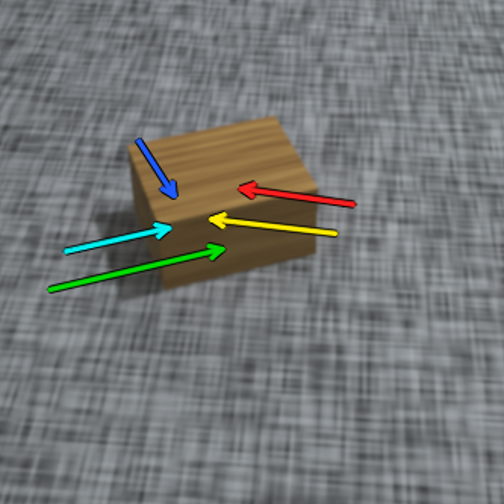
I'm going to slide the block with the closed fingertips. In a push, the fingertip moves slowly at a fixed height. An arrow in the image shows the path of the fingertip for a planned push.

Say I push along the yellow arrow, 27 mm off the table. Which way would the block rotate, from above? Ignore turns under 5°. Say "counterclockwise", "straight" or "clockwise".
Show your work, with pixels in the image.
The push goes from [335, 233] to [211, 219].
In the image, it goes mostly left.
The center of mass is at [221, 199]. Projected to the push's height, it's at [220, 182].
The push's line passes below the center of mass.
Pushing left, below the center of mass, turns it clockwise.
Answer: clockwise
